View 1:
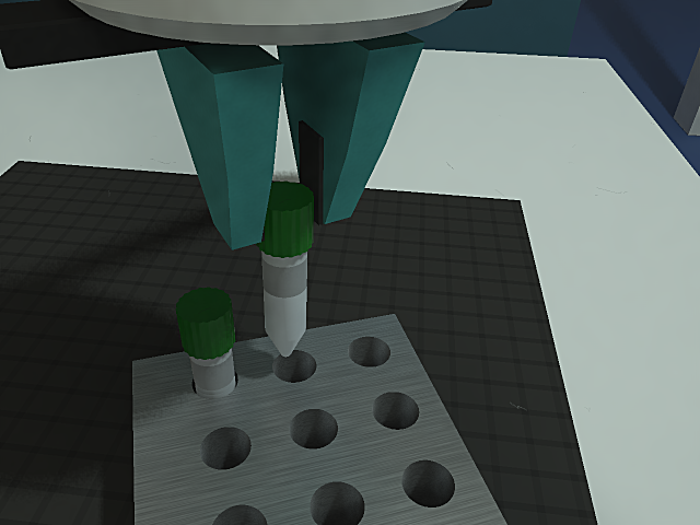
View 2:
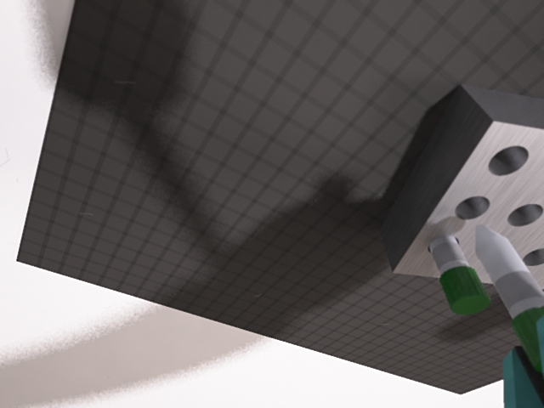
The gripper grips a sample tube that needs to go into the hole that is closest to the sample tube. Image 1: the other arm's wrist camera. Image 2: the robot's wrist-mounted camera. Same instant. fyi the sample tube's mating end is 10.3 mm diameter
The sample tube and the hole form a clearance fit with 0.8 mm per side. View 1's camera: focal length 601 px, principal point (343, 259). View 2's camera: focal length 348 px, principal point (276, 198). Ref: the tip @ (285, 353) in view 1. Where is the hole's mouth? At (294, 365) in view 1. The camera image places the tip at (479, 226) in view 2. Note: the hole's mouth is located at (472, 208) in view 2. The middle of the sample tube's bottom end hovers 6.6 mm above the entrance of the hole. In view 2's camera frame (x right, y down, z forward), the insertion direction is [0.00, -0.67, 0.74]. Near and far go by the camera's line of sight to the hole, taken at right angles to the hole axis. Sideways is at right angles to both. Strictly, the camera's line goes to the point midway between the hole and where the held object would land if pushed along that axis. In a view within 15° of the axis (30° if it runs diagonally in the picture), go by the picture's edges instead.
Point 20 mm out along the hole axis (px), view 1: (292, 309)
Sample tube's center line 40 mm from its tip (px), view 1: (284, 223)
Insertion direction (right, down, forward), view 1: [-0.03, 0.80, 0.60]
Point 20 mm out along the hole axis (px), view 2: (498, 252)
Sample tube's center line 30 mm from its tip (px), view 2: (525, 301)
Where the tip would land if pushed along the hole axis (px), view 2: (471, 213)
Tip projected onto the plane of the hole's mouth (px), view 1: (286, 370)
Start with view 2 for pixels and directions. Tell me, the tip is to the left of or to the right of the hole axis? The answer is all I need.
Left
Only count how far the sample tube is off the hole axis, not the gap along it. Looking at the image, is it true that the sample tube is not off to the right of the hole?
Yes
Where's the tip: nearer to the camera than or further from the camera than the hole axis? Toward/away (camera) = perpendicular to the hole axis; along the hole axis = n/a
Further
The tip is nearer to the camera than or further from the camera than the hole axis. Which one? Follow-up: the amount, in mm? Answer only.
Further, 2.5 mm
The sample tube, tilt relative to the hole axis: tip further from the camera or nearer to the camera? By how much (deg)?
Further, 1 degree
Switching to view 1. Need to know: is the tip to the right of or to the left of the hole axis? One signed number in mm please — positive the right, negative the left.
-2.1
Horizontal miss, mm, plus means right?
-2.1 mm
